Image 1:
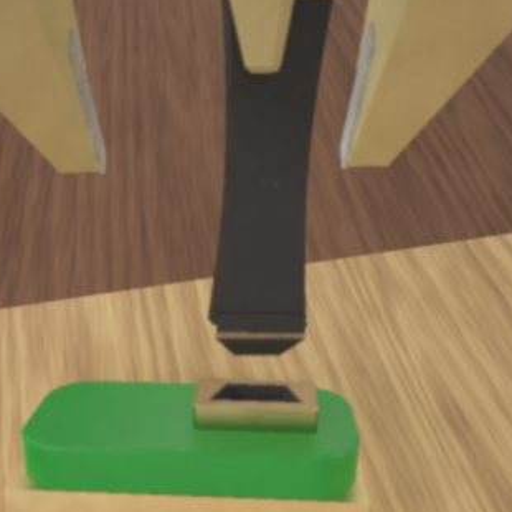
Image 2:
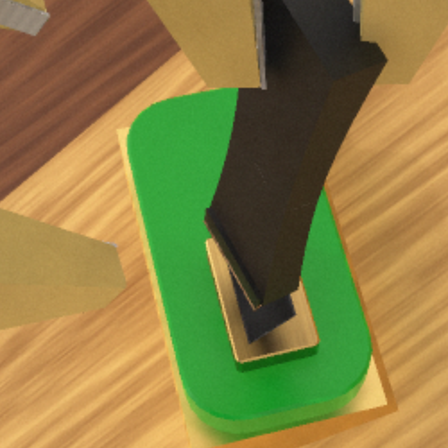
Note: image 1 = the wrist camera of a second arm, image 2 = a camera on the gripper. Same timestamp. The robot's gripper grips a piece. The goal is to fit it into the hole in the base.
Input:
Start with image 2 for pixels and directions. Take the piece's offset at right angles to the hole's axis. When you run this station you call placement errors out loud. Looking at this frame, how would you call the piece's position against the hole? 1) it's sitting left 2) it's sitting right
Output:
1
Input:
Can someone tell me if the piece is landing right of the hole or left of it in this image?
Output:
It's landing left of it.
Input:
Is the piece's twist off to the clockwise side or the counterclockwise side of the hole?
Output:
counterclockwise
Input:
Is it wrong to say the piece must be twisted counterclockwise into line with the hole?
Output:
Yes
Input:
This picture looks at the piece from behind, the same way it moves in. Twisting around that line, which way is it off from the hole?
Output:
Counterclockwise.
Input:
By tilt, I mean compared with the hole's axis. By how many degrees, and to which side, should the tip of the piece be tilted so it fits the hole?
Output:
7° to the right
